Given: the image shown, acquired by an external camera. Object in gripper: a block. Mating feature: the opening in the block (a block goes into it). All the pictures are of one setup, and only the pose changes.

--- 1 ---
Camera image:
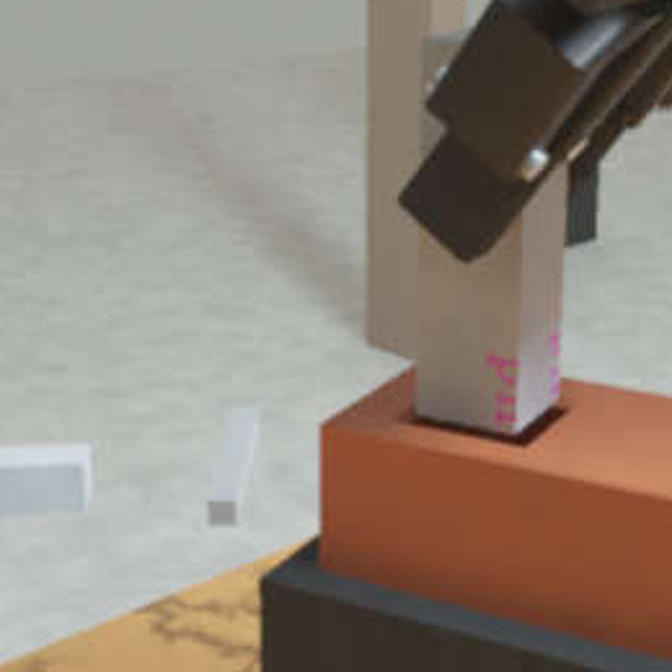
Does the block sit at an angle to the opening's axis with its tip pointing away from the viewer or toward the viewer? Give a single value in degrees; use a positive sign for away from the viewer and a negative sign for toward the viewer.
0
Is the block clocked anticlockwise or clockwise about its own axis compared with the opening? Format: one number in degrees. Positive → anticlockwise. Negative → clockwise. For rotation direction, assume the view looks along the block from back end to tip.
0
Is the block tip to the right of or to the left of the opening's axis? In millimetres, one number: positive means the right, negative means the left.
0.0
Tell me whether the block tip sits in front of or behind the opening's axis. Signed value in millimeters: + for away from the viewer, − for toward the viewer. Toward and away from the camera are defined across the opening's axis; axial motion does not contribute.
0.0

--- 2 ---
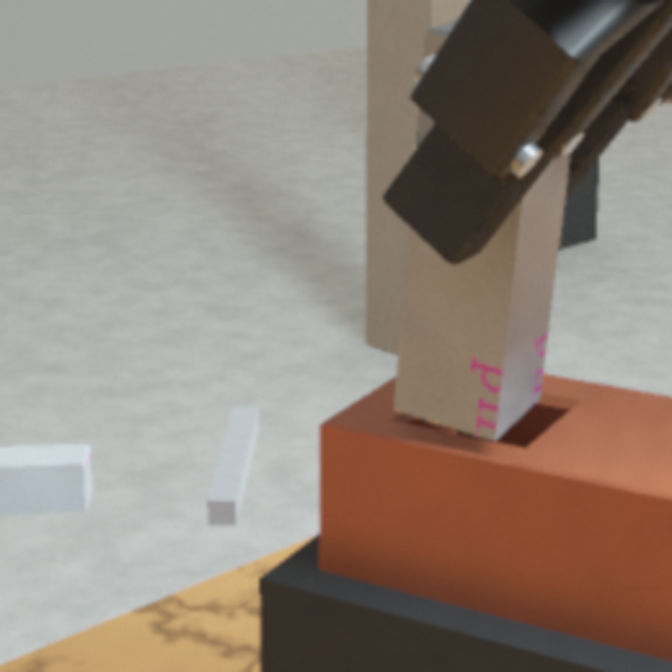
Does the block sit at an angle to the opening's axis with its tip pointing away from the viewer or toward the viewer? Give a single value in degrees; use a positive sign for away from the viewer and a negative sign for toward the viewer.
6
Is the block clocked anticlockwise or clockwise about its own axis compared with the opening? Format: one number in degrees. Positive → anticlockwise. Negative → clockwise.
0
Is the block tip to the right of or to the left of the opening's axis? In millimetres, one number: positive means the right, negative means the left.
-3.4
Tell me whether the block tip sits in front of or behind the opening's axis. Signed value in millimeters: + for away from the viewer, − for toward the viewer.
-6.9

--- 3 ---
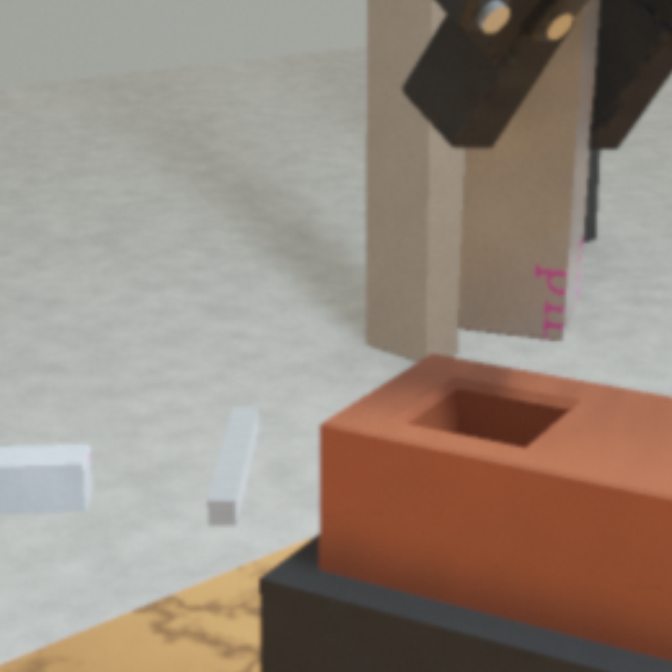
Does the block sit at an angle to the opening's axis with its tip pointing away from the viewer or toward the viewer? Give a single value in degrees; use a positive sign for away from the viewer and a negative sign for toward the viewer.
5
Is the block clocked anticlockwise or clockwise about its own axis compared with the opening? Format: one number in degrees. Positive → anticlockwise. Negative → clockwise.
13
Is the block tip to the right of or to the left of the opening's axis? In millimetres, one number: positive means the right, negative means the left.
4.9
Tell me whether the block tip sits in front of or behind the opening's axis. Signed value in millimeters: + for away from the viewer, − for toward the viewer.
11.7

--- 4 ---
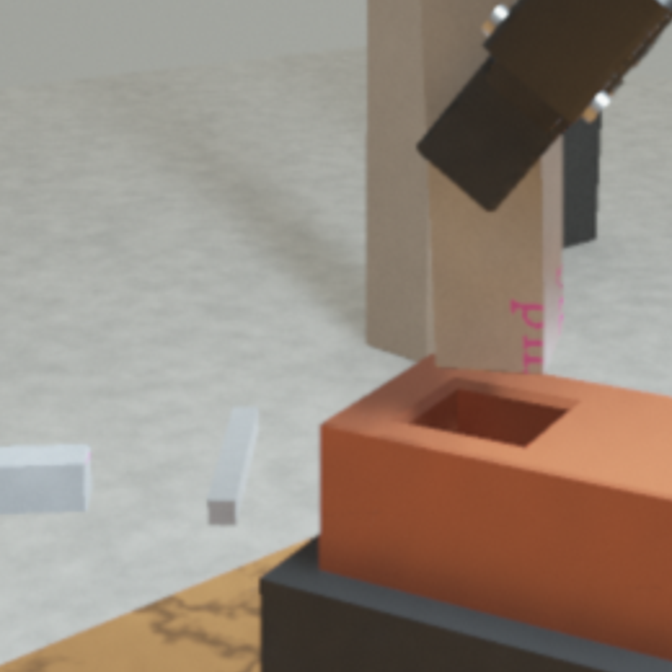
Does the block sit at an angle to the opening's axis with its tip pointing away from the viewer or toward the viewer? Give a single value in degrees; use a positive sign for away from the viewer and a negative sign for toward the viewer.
7
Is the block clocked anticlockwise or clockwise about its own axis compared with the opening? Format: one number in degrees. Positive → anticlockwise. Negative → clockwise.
13
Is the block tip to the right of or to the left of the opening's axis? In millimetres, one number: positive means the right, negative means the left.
1.9
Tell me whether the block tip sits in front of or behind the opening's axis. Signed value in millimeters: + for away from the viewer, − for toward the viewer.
2.3

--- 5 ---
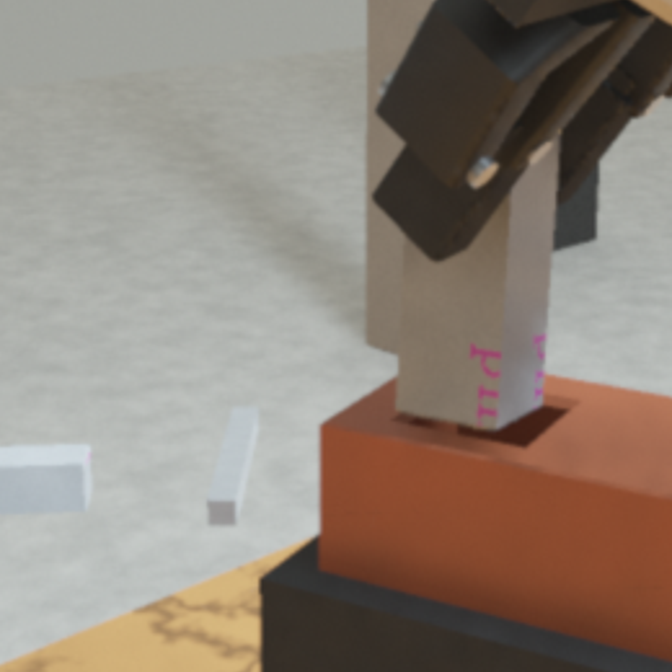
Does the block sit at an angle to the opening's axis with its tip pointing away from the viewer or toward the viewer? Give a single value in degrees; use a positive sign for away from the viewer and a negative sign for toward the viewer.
-6
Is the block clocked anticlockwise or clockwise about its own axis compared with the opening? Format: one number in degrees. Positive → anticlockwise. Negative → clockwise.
-1
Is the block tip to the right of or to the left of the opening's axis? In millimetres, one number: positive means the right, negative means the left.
-3.1
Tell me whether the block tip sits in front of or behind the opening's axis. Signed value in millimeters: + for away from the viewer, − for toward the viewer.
-5.7

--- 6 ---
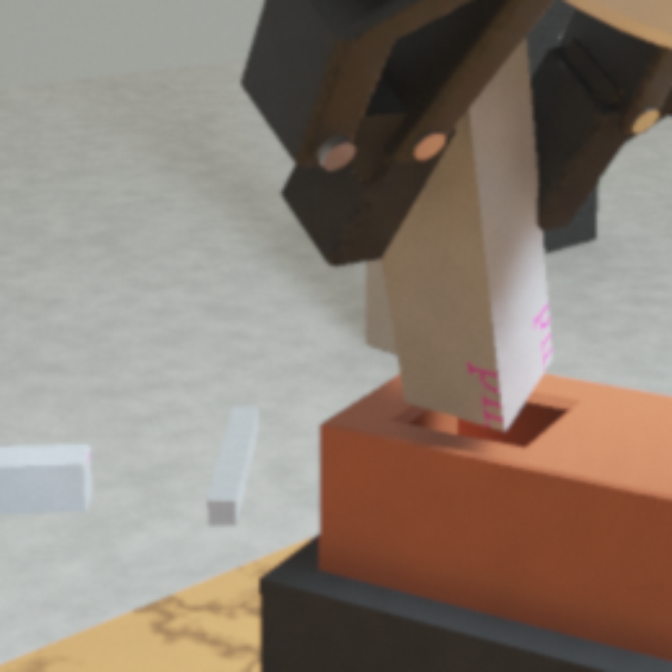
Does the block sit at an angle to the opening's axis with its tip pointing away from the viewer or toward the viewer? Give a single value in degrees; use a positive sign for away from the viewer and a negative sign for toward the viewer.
23
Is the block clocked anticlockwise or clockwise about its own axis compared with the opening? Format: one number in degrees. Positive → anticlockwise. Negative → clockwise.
-2
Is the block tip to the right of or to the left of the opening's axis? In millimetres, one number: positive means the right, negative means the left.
-1.6
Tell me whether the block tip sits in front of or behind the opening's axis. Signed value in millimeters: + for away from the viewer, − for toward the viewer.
-5.9

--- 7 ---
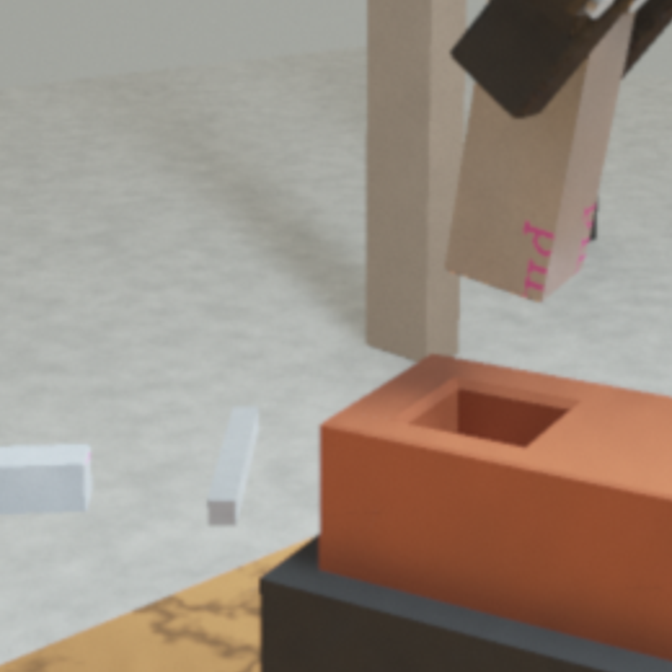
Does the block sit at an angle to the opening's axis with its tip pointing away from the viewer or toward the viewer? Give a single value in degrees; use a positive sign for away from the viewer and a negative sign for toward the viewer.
9
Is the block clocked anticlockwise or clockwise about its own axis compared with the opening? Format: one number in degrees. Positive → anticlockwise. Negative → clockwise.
0
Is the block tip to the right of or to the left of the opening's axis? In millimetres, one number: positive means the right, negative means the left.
3.7
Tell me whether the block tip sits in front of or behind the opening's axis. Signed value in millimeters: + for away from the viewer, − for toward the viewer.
9.5

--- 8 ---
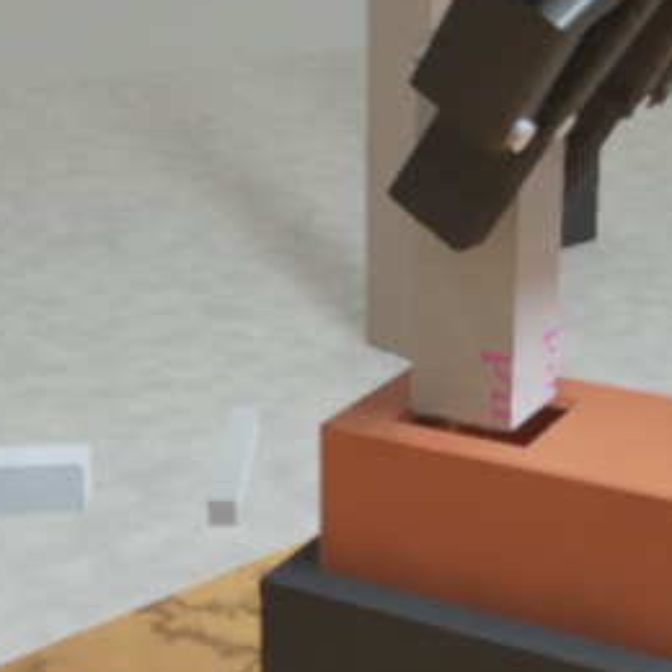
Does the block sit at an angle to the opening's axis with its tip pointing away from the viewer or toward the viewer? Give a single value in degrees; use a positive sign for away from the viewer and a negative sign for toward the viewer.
0
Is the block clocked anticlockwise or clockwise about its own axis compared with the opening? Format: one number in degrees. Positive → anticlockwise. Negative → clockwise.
0
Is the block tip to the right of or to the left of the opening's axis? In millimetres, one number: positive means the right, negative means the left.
-0.8
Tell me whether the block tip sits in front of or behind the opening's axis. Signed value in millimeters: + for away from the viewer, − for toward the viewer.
-1.0
